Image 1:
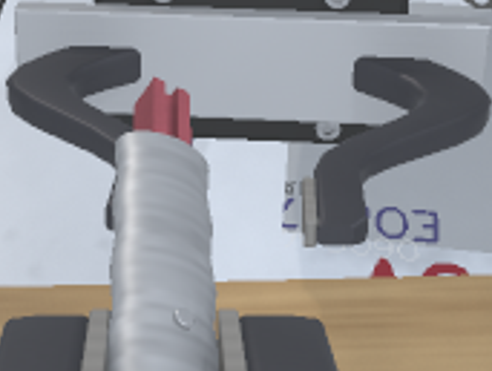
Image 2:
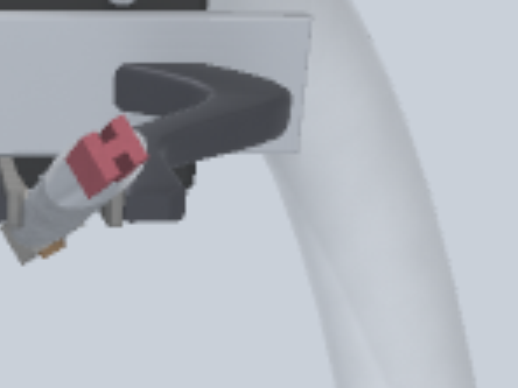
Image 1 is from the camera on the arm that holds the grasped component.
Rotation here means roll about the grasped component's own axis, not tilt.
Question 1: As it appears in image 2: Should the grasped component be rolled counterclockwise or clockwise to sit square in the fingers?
Clockwise
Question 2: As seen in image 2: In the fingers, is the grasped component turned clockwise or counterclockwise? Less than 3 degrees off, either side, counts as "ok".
Counterclockwise
